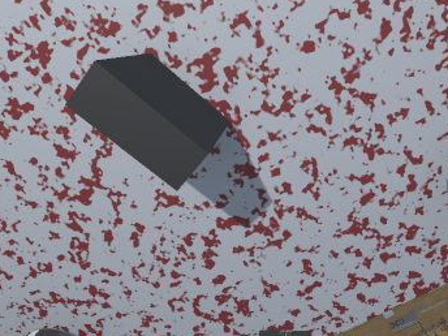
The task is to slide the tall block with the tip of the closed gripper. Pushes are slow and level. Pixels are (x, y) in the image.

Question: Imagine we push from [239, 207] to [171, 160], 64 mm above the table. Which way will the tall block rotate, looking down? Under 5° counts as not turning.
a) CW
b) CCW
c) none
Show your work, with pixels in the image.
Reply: In the image, it goes mostly left.
The center of mass is at [162, 114]. Projected to the push's height, it's at [152, 120].
The push's line passes below the center of mass.
Pushing left, below the center of mass, turns it clockwise.
Answer: a
